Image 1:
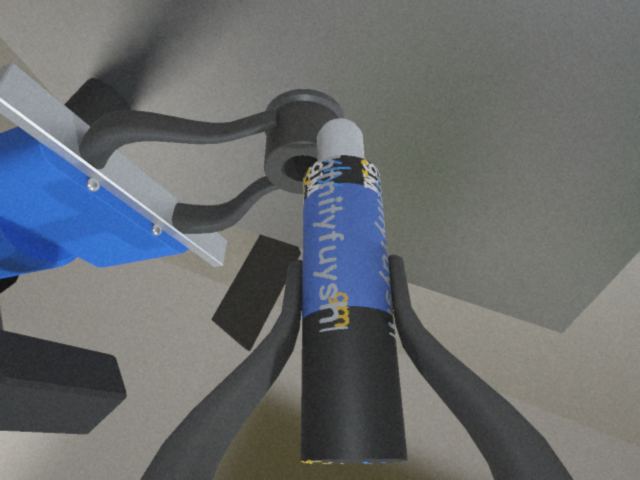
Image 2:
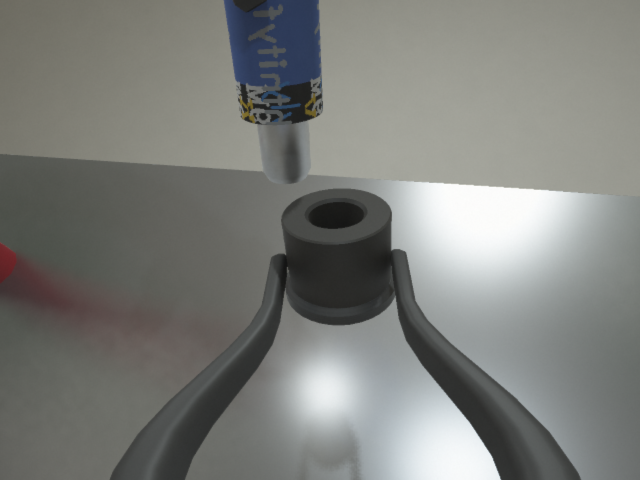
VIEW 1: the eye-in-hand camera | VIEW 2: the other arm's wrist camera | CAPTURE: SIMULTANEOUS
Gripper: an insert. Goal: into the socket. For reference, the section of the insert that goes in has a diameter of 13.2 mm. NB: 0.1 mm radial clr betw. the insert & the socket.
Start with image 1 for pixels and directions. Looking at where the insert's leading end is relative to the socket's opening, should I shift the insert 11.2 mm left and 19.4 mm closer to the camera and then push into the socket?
No. That move goes the wrong way. Swing the insert's back end 2 degrees closer to the camera, pivoting on its tip. Move the insert 11.2 mm left and 19.4 mm farther from the camera. Then guide it straight in.
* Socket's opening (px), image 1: [303, 170]
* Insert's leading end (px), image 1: [339, 132]
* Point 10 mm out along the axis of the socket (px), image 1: [303, 194]
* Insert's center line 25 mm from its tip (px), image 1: [342, 203]
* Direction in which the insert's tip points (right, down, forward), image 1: [-0.01, -0.87, 0.49]
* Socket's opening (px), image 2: [335, 212]
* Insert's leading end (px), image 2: [287, 175]
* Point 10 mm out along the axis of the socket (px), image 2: [333, 173]
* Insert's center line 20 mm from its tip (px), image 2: [280, 101]
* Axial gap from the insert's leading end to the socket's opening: 2.1 mm
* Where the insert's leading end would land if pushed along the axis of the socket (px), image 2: [288, 182]
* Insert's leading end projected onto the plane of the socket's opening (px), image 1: [339, 126]
